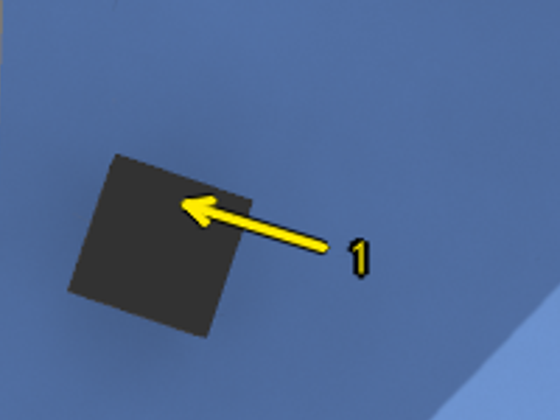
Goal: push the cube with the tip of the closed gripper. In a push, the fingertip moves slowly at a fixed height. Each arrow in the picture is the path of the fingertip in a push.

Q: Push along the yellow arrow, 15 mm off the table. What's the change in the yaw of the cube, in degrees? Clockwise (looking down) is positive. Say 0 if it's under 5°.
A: -48
